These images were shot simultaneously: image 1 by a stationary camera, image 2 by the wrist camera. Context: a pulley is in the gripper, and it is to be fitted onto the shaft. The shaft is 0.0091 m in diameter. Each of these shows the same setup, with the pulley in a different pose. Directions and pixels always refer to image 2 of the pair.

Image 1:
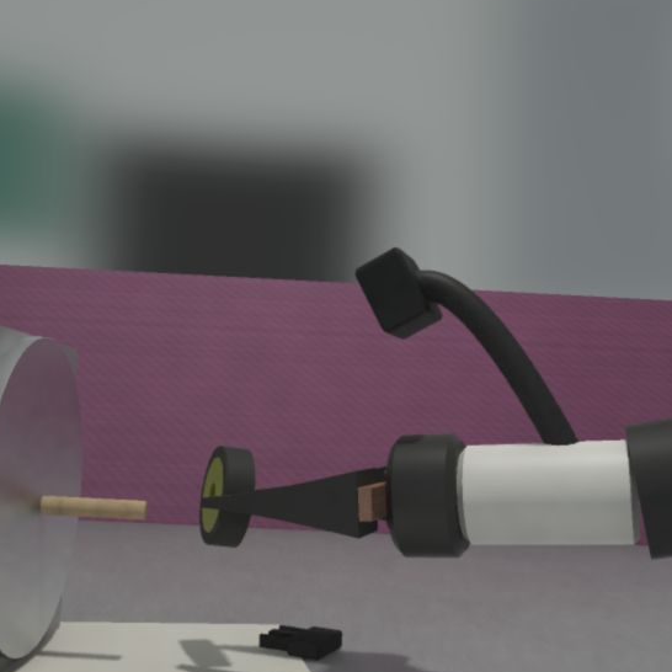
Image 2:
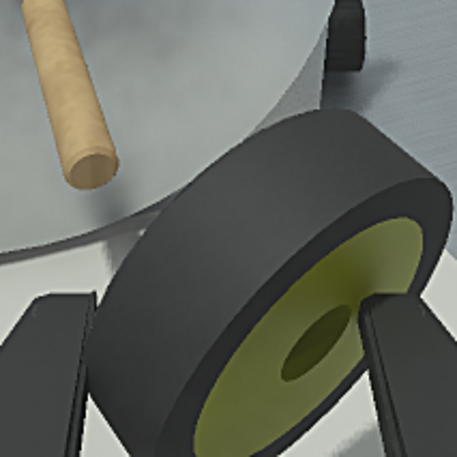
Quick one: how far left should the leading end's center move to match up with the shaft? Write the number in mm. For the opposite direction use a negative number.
+15.5

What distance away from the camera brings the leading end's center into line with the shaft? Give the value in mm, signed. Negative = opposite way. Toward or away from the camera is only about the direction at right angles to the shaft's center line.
+4.6

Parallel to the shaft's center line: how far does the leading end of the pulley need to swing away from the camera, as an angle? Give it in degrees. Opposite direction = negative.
+11
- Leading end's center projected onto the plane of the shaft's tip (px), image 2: (175, 115)

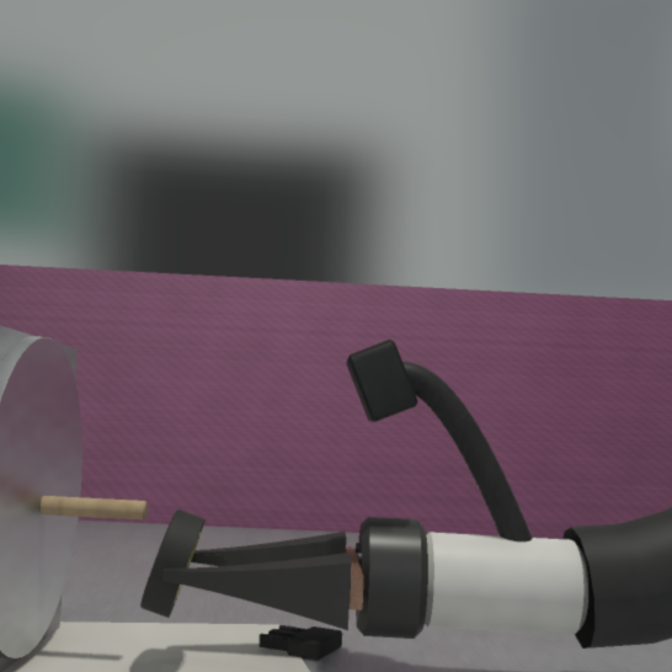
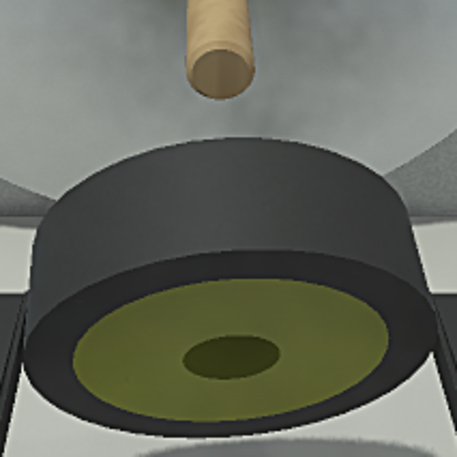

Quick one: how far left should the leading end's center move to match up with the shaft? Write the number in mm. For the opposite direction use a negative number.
-0.7

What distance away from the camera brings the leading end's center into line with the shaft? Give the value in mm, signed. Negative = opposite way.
-22.2

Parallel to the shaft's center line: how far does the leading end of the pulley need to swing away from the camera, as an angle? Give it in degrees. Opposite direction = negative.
+17
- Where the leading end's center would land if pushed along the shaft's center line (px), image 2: (220, 208)
